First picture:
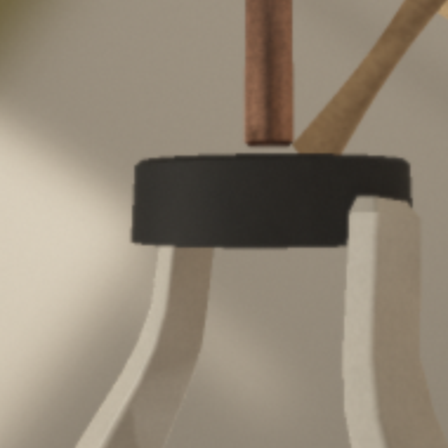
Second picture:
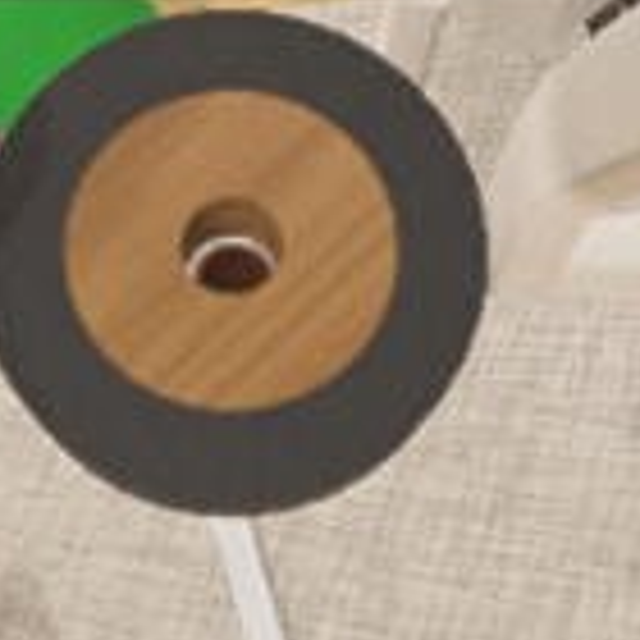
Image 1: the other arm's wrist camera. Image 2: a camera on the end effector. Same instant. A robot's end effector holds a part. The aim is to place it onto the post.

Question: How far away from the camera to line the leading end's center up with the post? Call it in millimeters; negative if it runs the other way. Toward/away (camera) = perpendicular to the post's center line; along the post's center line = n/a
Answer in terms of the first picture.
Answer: -0.5

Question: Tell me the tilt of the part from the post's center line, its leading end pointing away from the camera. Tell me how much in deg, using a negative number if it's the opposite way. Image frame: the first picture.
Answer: 0
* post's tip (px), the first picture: (269, 146)
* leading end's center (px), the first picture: (272, 161)
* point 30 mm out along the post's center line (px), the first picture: (270, 353)
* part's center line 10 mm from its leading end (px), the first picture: (272, 227)
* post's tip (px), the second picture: (232, 280)
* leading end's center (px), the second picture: (232, 282)
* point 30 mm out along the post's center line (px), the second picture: (231, 175)
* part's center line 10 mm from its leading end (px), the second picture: (231, 251)
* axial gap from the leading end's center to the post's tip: 2.3 mm
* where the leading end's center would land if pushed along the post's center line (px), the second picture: (232, 288)
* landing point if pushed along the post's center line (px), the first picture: (272, 146)
